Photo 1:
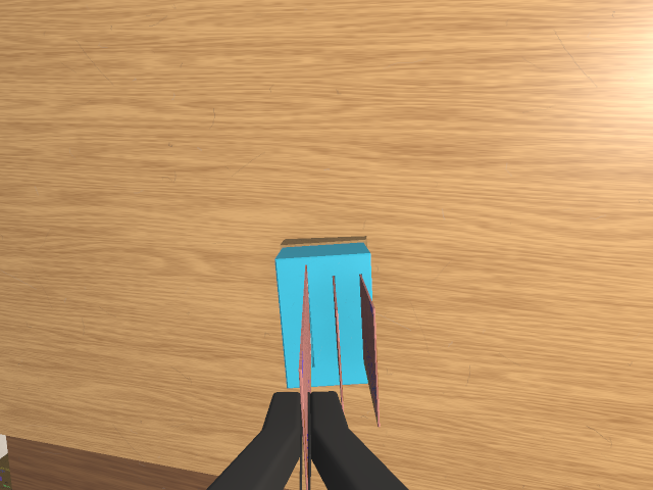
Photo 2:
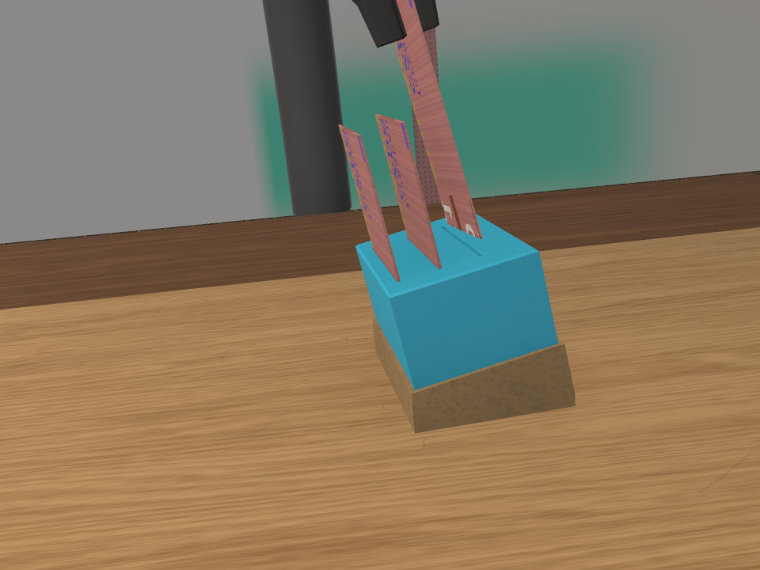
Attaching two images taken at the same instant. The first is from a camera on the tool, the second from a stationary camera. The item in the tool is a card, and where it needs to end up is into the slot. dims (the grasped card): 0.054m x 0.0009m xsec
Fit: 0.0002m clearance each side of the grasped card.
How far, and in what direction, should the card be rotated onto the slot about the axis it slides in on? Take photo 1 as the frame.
2 degrees counterclockwise
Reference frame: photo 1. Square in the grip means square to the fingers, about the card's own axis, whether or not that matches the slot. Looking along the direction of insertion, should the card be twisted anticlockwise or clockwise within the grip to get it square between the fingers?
clockwise
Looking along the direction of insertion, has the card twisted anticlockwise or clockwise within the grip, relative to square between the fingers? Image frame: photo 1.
anticlockwise
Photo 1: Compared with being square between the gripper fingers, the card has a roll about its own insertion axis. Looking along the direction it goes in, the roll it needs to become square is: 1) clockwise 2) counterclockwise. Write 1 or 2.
1
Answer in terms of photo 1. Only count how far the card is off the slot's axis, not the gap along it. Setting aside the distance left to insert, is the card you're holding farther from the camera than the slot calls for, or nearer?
Nearer
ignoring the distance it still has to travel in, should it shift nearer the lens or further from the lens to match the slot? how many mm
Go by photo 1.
further from the lens, 10 mm
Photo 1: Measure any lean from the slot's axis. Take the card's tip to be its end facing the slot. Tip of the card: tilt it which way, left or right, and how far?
3° to the right
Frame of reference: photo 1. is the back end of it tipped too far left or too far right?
right
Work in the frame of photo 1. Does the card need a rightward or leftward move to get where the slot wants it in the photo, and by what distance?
Rightward, 2 mm
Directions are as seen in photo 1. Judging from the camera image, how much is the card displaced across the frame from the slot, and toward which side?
2 mm toward the left
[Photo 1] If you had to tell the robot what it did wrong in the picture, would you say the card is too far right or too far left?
I'd say it's too far left.
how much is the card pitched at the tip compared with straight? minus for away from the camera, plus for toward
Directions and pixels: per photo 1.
+6°
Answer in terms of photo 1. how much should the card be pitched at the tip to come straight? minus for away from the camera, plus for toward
-6°
